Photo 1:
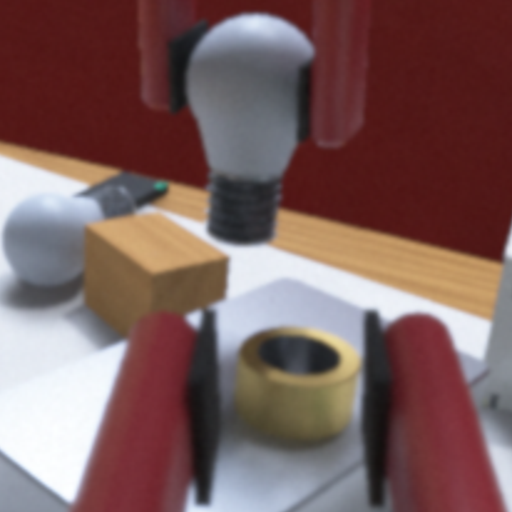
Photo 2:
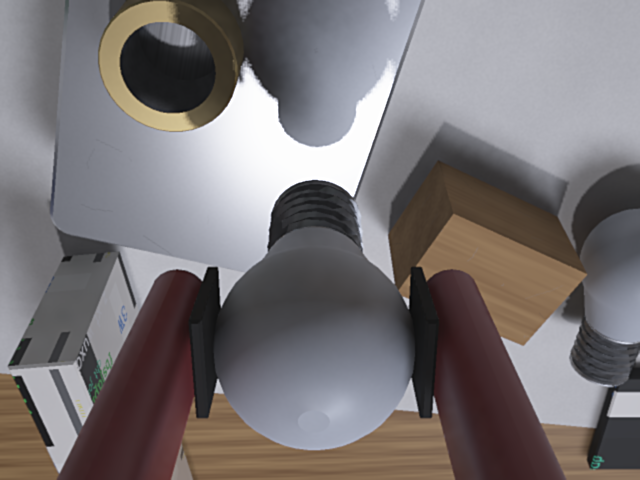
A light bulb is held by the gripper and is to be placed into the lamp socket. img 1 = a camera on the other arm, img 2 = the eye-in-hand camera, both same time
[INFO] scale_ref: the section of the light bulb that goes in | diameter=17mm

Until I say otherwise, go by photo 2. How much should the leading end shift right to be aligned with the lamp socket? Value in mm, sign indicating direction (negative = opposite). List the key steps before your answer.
Leading end at (315, 216), lamp socket at (167, 69)
Gap along the axis ≈ 11.5 mm
Pushed straight in, it lands at (316, 185)
Its miss has a component of 167.6 px right
Scale that way ≈ 5.27 px/mm
Offset = 167.6 / 5.27 = 31.8 mm
=> -31.8
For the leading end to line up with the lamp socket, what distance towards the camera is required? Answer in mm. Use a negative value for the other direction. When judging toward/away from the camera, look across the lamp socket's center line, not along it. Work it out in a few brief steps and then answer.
Photo 2: leading end at (315, 216), lamp socket at (167, 69)
Photo 1: leading end at (240, 234), lamp socket at (299, 354)
Let g be the gap along the axis, d the offset away from photo 2's camera, and s the offset to the right in photo 2
s ≈ 31.8 mm
In photo 2 it looks 11.3 mm out along the axis: 0.4 g + 0.88 d - 0.27 s = 11.3
In photo 1 it looks 25.4 mm out along the axis: 0.88 g + 0.4 d + 0.26 s = 25.4
Solving: g = 11.6 mm, d = 17.3 mm
=> 17.3
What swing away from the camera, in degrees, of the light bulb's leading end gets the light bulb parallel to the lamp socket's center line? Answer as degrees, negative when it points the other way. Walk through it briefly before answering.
If it were straight, the light bulb would be seen about 32° from end-on
It's seen about 32° from end-on
Its tail end leans 32 - 32 = 0°
=> 0
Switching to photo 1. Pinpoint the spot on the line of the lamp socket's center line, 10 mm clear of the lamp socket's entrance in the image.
(305, 310)
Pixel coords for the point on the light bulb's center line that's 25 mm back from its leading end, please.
(250, 129)
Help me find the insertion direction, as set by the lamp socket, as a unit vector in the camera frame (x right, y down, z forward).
[-0.11, 0.91, 0.41]
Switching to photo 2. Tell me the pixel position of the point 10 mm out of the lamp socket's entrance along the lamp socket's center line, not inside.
(157, 90)
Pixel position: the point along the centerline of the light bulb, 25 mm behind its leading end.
(314, 299)
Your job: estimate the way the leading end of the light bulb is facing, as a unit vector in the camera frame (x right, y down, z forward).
[0.00, -0.56, 0.83]
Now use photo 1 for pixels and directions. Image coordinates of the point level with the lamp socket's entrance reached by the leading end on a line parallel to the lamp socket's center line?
(236, 279)
